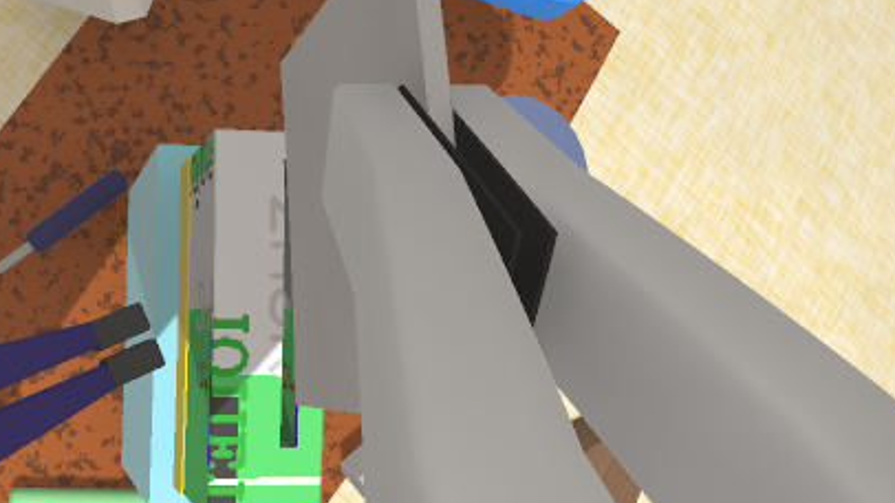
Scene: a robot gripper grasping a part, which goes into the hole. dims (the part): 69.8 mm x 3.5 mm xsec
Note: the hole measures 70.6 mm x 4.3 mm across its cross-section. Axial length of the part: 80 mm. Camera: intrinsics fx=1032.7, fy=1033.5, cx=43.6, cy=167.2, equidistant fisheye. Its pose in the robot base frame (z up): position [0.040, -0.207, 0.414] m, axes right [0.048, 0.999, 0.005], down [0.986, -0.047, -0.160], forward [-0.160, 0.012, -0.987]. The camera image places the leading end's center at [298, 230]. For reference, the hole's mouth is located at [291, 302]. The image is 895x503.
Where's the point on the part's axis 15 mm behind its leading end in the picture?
[316, 219]
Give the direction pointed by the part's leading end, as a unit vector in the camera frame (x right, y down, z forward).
[0.00, 0.19, 0.98]
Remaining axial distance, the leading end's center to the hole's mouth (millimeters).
Can't tell exactly from nearly end-on: about 31 to 58 mm. A side view would help.
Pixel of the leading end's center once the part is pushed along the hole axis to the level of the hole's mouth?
[253, 248]
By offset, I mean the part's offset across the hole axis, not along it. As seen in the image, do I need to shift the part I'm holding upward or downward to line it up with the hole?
downward
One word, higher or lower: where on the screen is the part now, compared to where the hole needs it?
higher
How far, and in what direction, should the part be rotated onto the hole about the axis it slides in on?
2 degrees clockwise
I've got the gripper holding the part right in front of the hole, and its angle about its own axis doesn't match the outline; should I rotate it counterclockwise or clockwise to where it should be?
Rotate it 2° clockwise.
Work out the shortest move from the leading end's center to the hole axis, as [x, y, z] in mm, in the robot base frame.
[13.7, 8.7, 0.0]
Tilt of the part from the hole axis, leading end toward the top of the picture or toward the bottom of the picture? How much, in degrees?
down, 2°
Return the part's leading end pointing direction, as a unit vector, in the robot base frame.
[0.03, 0.01, -1.00]
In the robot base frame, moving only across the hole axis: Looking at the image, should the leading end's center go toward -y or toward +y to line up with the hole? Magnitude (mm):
+y, 8.7 mm
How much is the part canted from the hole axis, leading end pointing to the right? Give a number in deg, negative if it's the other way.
+1
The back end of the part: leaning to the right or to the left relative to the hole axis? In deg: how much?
left, 1°
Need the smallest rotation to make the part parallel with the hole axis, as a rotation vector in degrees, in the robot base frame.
[0, 2, 0]
